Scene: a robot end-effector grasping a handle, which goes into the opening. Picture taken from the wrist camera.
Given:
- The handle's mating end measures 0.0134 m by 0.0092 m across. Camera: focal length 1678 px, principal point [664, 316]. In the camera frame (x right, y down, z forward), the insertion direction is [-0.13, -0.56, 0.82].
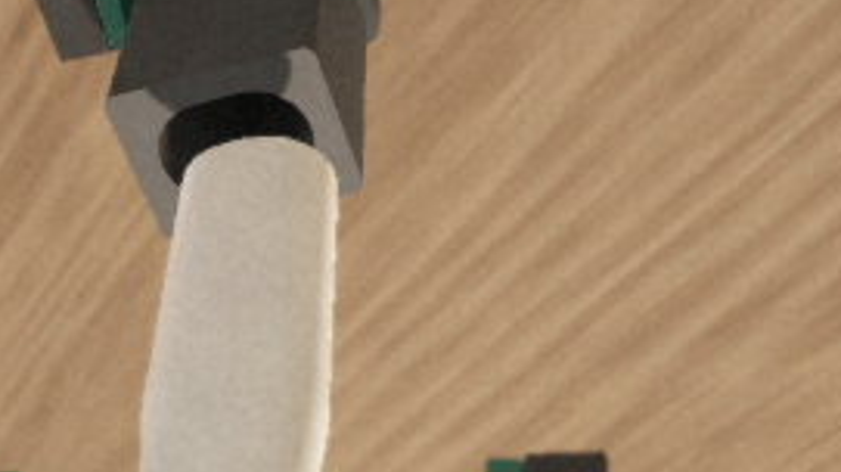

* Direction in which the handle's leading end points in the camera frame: [-0.13, -0.59, 0.79]
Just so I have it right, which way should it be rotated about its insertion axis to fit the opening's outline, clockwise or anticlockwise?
Anticlockwise
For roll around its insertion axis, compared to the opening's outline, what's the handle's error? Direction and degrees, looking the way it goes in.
Clockwise 9.9°
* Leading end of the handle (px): [263, 163]
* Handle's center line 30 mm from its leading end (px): [241, 370]
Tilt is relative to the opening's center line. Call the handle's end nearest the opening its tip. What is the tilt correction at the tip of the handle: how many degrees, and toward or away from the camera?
2.2° away from the camera
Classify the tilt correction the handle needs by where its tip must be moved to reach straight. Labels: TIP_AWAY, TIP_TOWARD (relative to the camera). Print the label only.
TIP_AWAY
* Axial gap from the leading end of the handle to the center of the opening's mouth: 7 mm
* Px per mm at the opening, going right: 11.0
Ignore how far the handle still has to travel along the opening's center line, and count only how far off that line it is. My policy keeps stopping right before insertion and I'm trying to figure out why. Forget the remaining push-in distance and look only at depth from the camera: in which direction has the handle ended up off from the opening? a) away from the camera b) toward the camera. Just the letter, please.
b
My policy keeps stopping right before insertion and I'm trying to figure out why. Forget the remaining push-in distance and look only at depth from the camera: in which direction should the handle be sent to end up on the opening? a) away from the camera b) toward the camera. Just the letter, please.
a
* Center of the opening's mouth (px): [236, 146]
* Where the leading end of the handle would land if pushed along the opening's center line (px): [267, 127]
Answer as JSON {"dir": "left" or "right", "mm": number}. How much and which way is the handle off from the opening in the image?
{"dir": "right", "mm": 3}
